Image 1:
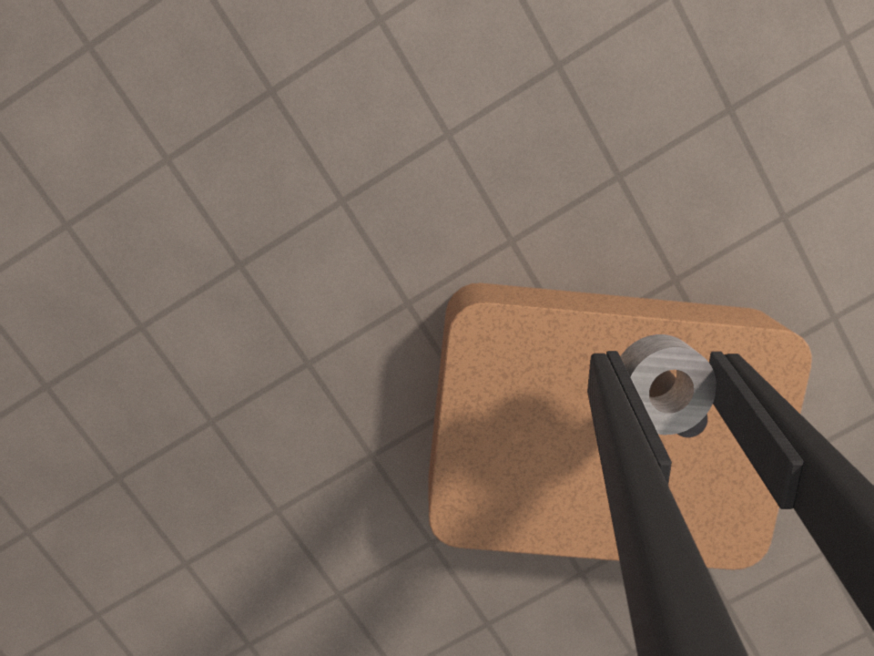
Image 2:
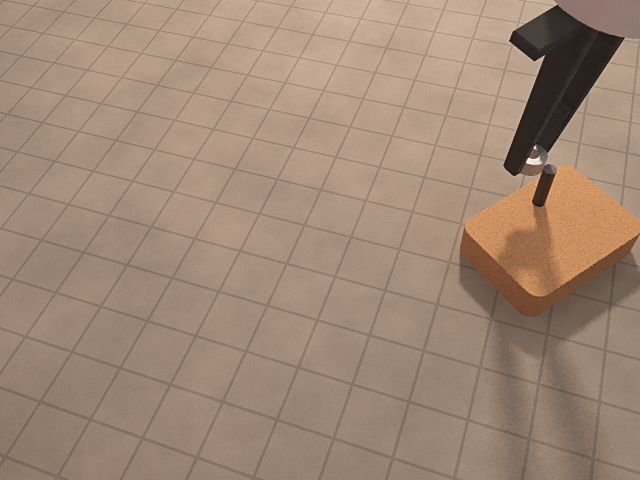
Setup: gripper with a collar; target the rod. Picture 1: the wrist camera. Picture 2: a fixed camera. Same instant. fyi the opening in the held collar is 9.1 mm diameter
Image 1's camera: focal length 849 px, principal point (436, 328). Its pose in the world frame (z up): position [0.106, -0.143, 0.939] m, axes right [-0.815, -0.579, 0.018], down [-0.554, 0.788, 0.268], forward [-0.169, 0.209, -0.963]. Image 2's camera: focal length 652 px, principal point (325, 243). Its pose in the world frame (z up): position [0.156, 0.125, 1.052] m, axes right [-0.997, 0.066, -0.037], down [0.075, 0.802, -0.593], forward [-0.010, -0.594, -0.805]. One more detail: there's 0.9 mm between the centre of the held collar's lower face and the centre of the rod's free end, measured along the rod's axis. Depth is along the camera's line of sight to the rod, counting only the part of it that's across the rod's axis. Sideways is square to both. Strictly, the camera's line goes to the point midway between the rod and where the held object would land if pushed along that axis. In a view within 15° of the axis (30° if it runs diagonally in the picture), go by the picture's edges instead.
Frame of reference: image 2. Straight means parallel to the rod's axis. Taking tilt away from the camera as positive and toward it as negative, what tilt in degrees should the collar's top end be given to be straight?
-4°

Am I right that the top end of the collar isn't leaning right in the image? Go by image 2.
No

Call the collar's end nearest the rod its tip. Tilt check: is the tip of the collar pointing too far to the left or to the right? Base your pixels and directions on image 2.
left

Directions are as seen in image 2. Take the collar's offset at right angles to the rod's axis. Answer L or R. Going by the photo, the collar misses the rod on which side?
L

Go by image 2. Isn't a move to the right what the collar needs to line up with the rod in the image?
Yes
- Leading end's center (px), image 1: (655, 376)
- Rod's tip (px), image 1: (689, 420)
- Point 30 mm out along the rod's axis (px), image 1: (741, 484)
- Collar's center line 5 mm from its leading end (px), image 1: (664, 384)
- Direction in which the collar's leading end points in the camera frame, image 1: [-0.11, -0.27, 0.96]
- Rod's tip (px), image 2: (550, 169)
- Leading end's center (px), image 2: (526, 165)
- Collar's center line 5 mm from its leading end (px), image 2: (529, 158)
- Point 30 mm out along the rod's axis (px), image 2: (563, 130)
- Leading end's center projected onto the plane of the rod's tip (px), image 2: (526, 166)
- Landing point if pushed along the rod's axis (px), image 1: (654, 374)

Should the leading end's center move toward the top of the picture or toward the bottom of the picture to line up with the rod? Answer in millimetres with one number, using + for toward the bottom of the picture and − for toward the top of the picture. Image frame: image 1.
10.2

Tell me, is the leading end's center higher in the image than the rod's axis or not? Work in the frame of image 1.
Yes
